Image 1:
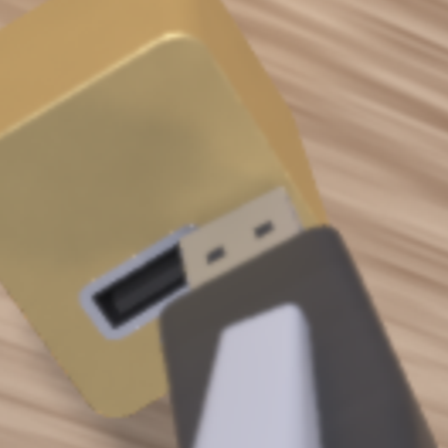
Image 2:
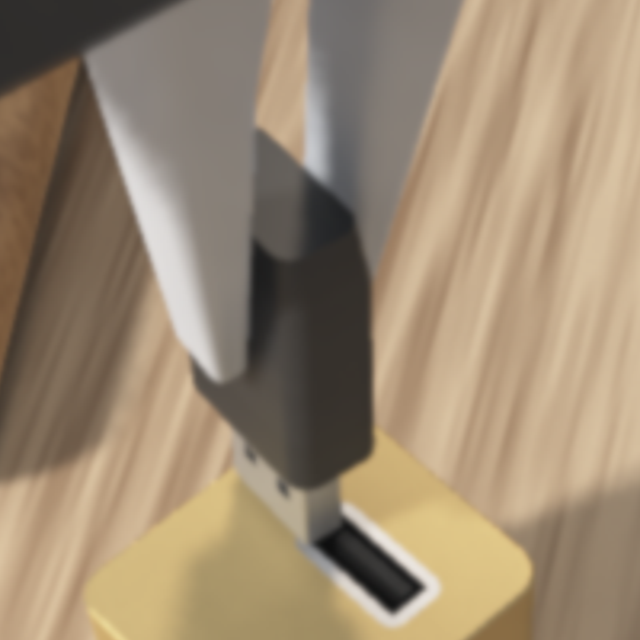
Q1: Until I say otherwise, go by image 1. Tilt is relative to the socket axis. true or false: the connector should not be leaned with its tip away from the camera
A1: false
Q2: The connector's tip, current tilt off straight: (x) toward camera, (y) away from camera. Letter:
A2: x
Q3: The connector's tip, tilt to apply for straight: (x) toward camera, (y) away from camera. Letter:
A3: y
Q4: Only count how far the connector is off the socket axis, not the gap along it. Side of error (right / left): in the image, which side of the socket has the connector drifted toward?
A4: Right
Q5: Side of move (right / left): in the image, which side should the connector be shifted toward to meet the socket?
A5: Left
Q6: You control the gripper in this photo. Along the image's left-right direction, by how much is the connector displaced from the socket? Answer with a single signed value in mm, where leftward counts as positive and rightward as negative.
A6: -10 mm
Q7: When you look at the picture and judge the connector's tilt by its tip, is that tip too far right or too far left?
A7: The tip is too far left.
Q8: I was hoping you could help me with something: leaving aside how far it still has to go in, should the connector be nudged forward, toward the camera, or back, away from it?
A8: back
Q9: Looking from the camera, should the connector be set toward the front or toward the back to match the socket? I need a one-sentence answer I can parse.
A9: It should be set toward the back.
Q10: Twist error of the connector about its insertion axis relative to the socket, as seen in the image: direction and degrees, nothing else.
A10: clockwise 6°
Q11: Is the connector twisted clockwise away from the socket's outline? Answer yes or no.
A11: Yes
